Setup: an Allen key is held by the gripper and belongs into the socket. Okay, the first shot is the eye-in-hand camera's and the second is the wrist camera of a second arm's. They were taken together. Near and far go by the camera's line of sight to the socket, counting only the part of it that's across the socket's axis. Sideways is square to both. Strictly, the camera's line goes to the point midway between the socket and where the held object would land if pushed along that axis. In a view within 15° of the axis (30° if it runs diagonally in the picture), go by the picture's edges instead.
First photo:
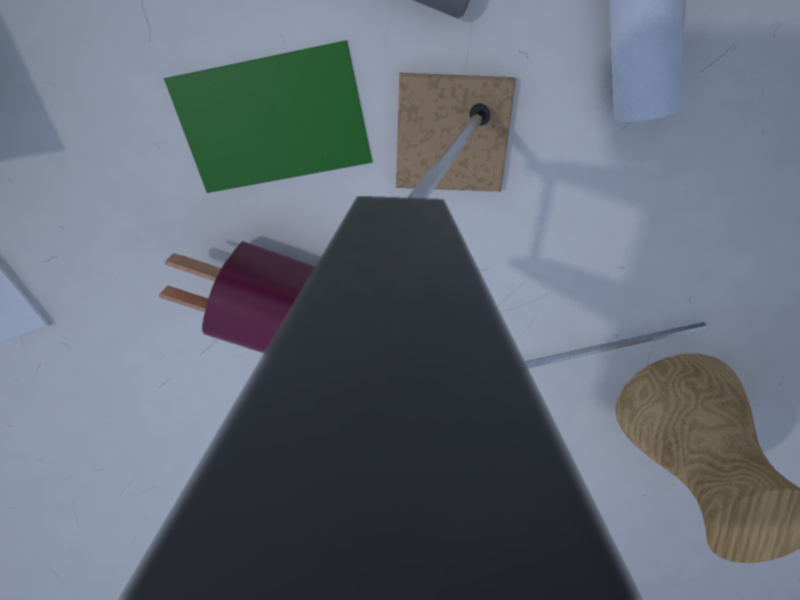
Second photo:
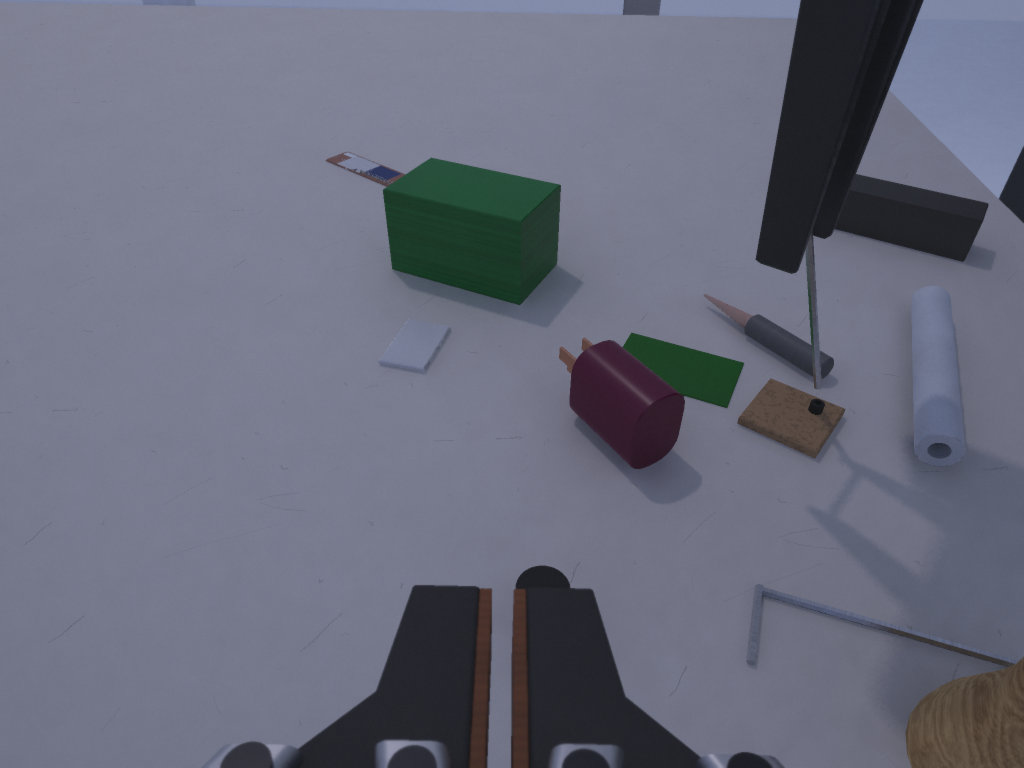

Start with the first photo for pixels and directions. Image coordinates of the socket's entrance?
[480, 115]

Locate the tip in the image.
[476, 119]

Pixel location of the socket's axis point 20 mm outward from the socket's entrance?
[490, 128]

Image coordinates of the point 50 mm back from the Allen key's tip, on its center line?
[434, 176]

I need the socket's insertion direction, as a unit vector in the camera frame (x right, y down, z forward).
[0.01, -0.48, 0.88]

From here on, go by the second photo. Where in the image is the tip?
[818, 387]

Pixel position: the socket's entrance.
[818, 402]

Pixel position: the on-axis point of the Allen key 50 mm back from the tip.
[811, 288]

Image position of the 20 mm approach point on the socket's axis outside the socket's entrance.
[831, 367]

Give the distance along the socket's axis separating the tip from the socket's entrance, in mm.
7 mm

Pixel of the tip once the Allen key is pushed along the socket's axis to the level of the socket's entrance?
[813, 400]

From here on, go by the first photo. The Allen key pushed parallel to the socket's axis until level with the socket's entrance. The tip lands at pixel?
[473, 115]

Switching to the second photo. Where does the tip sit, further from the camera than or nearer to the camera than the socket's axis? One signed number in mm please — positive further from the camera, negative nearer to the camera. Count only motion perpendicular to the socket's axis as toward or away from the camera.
0

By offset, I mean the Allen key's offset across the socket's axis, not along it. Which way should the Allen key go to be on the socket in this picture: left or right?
right

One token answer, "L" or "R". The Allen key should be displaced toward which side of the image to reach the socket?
R

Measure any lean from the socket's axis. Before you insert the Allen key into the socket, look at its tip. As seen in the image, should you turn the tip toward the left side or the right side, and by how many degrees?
The left side, 17 degrees

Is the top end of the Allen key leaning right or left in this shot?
Left.

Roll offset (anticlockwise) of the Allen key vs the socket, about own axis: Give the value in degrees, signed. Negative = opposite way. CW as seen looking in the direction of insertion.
0
